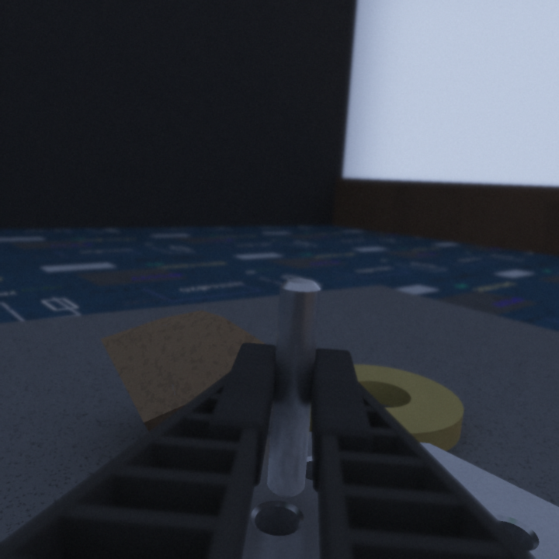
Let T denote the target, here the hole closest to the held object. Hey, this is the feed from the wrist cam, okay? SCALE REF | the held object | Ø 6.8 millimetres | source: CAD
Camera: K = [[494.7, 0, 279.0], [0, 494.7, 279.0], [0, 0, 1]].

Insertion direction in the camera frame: [-0.06, 0.98, 0.19]
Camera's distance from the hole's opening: 9.6 cm
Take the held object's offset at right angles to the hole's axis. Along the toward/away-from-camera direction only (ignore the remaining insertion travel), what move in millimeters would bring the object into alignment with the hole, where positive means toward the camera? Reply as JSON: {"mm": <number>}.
{"mm": 4}
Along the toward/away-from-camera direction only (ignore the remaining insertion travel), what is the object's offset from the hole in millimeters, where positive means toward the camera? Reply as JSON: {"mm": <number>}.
{"mm": -4}
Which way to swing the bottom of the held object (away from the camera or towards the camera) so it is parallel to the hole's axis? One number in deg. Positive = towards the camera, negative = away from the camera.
0.0
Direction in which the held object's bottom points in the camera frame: [-0.06, 0.98, 0.19]
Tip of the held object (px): (285, 489)
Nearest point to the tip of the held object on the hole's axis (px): (278, 502)
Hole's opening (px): (277, 517)
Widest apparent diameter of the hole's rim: 45 px
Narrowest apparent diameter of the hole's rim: 30 px
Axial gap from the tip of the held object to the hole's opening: 3 mm
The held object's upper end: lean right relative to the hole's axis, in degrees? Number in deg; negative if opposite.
0.2
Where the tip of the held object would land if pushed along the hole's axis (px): (284, 504)
